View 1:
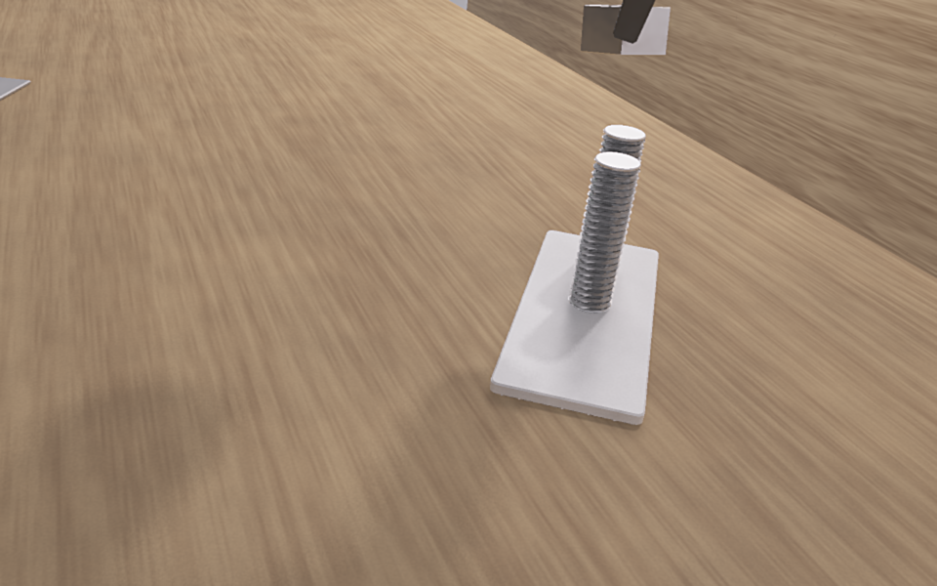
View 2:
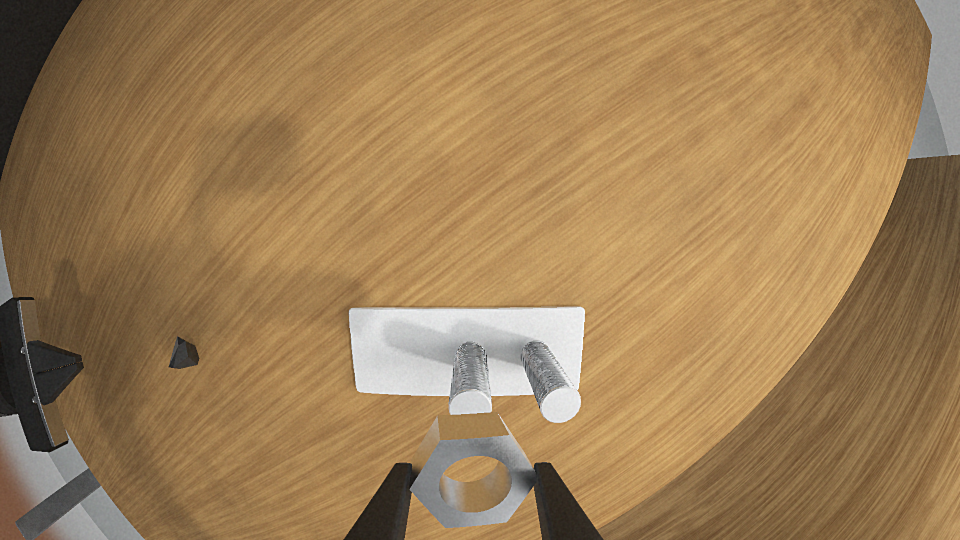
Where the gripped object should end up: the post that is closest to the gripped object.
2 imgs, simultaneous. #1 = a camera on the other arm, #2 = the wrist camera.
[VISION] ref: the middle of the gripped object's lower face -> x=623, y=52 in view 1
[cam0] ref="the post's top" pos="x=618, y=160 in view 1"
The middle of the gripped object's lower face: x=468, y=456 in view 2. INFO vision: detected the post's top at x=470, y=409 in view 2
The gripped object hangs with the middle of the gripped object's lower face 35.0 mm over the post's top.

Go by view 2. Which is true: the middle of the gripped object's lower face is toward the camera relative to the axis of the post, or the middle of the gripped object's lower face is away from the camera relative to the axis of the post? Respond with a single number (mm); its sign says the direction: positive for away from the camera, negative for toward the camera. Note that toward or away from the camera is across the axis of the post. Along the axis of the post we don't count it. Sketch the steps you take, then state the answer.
View 2: leading end at x=468, y=456, post at x=470, y=409
View 1: leading end at x=623, y=52, post at x=618, y=160
Let g be the gap along the axis, d the offset away from view 2's camera, and s the offset to the right in view 2
s ≈ -0.4 mm
In view 2 it looks 12.8 mm out along the axis: 0.49 g + 0.87 d = 12.8
In view 1 it looks 33.1 mm out along the axis: 0.95 g - 0.01 d + 0.32 s = 33.1
Solving: g = 34.9 mm, d = -5.0 mm
Final answer: -5.0

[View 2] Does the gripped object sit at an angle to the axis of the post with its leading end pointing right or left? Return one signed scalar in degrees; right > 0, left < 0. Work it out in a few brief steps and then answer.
Leading end at x=468, y=456
10 mm back along its center line: x=473, y=477
If it were straight, that would be at x=467, y=481
The difference has a component of 5.7 px right
At about 4.3 px/mm, that's 5.7 / 4.3 = 1.3 mm
Its back end leans asin(1.3 / 10) = 7° that way, so its leading end points left
Final answer: -7

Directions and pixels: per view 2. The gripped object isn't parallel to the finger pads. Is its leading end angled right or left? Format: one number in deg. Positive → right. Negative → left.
-8

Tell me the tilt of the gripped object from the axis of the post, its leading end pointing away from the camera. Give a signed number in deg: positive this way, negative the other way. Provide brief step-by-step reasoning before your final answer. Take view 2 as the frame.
Leading end at x=468, y=456
10 mm back along its center line: x=473, y=477
If it were straight, that would be at x=467, y=481
The difference has a component of 3.4 px toward the camera
At about 3.06 px/mm, that's 3.4 / 3.06 = 1.1 mm
Its back end leans asin(1.1 / 10) = 6° that way, so its leading end points away from the camera
Final answer: 6
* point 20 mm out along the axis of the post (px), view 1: x=630, y=101
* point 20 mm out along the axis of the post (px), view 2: x=469, y=440
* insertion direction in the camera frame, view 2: [0.00, -0.11, 0.99]
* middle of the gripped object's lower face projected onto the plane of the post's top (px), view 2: x=469, y=397
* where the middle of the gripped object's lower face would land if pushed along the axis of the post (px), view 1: x=603, y=157

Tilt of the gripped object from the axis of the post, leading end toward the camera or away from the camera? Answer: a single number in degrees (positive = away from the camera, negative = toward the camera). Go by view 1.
-8

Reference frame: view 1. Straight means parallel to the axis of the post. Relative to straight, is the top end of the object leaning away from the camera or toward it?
It leans 8 degrees away from the camera.
